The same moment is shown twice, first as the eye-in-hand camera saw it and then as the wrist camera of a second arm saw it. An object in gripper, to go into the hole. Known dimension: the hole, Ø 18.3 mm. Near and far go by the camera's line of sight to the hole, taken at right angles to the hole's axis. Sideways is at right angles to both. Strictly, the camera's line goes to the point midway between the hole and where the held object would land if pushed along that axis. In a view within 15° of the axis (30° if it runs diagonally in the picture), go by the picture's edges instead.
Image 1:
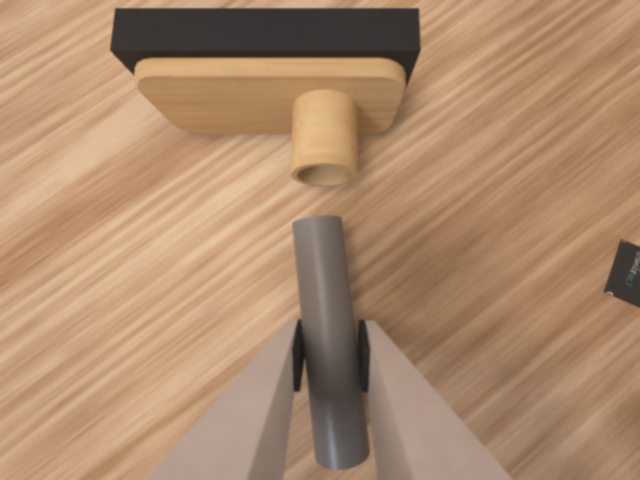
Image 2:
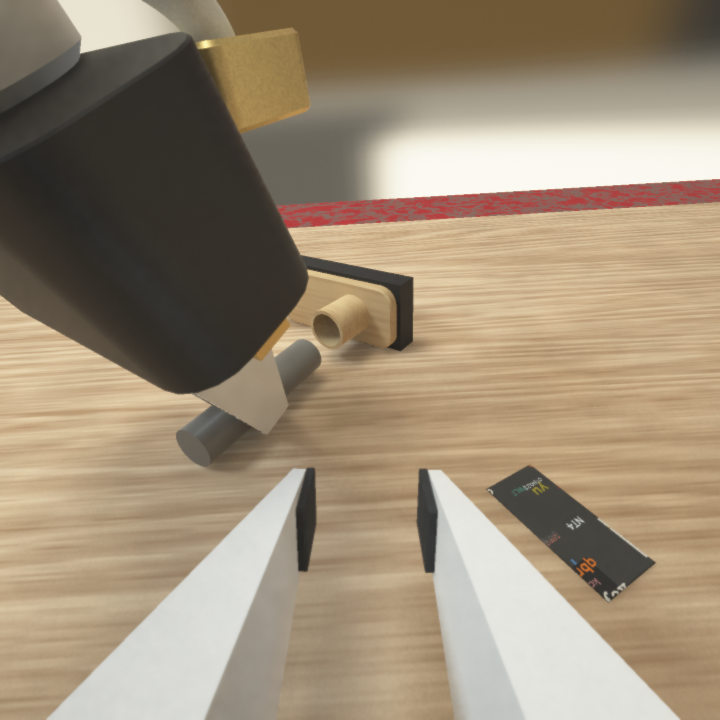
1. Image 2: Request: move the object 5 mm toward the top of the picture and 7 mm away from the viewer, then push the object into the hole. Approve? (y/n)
No. That move goes the wrong way. Swing the object's tail end 5° toward the top of the picture and 5° away from the viewer, pivoting on its tip. Move the object 5 mm toward the top of the picture and 7 mm toward the viewer. Then guide it straight in.
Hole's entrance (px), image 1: (324, 176)
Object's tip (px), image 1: (317, 221)
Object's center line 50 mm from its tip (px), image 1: (333, 369)
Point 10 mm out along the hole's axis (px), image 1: (324, 205)
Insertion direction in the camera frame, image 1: [0.01, -0.99, 0.14]
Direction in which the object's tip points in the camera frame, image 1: [-0.11, -0.98, 0.13]
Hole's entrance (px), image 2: (326, 330)
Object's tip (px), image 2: (307, 354)
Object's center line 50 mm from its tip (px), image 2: (239, 410)
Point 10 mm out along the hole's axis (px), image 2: (313, 338)
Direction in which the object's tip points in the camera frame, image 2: [0.48, -0.48, 0.73]
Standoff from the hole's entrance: 13 mm
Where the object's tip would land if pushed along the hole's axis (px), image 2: (323, 343)
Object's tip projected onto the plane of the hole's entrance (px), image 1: (317, 184)
